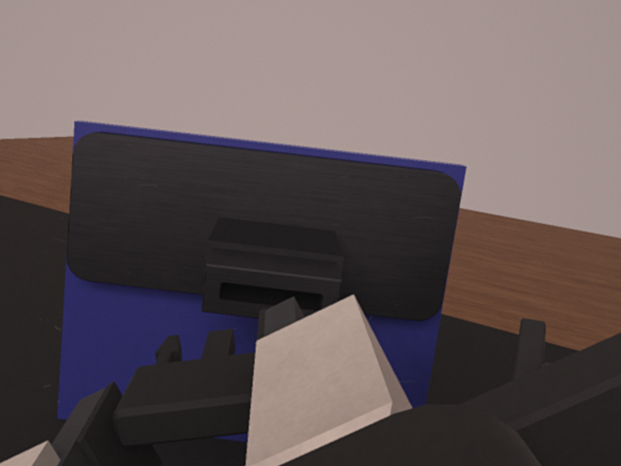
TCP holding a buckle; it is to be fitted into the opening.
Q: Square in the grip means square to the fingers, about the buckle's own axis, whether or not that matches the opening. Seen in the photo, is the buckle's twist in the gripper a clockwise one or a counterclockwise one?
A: It's a clockwise twist.
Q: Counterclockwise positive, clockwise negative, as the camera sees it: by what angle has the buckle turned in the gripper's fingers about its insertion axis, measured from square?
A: -19°
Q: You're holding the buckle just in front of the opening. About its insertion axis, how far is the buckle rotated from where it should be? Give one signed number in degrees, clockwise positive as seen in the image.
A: -15°
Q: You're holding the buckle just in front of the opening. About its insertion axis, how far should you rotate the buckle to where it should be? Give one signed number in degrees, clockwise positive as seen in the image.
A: +15°
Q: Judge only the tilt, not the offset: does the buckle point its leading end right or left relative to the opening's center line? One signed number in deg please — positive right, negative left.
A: 0
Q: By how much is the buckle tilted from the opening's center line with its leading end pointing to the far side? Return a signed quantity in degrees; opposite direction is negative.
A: 0
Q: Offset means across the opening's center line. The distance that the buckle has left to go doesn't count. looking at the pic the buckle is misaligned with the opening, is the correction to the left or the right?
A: to the right
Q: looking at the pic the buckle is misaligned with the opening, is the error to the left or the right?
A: to the left
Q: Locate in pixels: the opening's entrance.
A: (270, 296)
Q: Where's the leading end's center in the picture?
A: (222, 338)
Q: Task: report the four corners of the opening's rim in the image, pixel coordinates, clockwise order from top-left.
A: (220, 281), (323, 294), (321, 311), (218, 299)
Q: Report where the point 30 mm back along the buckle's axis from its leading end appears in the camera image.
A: (206, 409)
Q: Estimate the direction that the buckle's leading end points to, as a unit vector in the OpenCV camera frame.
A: [0.03, -0.16, 0.99]
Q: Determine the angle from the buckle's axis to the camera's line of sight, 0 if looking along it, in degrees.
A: 25°
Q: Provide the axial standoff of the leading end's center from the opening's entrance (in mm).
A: 28 mm
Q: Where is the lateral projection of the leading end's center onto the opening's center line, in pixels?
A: (268, 339)
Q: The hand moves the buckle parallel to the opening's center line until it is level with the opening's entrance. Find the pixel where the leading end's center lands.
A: (232, 295)
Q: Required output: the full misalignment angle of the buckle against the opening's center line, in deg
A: 0°
